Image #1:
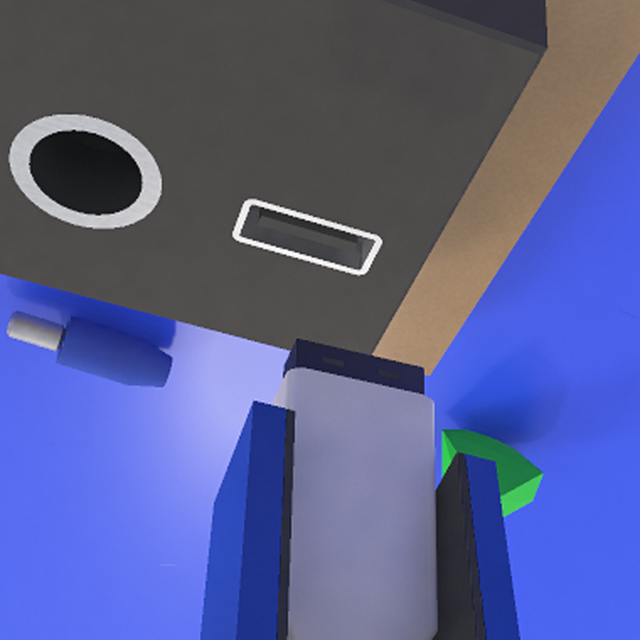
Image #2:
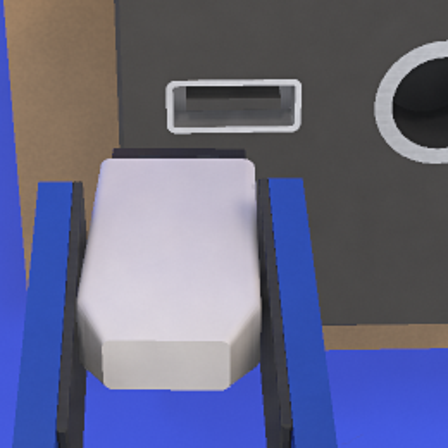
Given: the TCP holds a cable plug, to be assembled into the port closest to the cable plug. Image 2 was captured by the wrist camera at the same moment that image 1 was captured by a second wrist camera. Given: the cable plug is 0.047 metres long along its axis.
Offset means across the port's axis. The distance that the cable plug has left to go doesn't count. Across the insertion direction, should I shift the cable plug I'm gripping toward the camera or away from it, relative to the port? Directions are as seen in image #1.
I should shift it toward the camera.
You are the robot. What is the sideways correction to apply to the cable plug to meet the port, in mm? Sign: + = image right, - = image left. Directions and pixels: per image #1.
-8.6 mm
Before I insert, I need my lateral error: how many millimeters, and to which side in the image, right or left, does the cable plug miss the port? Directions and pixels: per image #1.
8.6 mm, right
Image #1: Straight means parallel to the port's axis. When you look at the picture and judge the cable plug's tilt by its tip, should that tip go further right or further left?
The tip should go further right.
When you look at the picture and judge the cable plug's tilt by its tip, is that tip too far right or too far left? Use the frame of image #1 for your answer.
The tip is too far left.
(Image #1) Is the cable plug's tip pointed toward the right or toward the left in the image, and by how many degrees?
Toward the left, 2.4°
